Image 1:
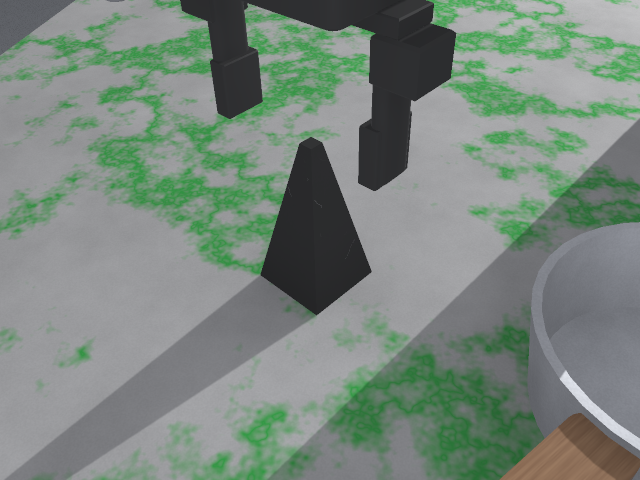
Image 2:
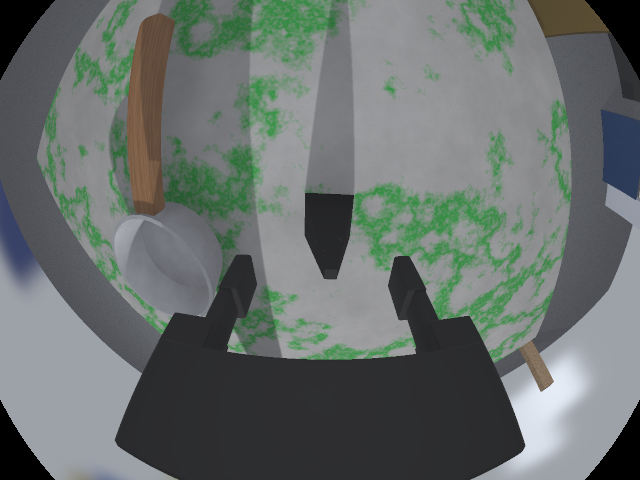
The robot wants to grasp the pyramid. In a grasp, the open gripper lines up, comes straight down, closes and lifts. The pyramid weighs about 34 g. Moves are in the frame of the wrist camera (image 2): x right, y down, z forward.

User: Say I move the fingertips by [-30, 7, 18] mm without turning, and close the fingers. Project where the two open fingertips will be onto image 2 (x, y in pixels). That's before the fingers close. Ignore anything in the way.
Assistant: [215, 276] and [325, 280]

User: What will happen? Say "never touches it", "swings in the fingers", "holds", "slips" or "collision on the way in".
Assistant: collision on the way in

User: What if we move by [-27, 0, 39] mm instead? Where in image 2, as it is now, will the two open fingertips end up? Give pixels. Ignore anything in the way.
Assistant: [233, 261] and [329, 263]
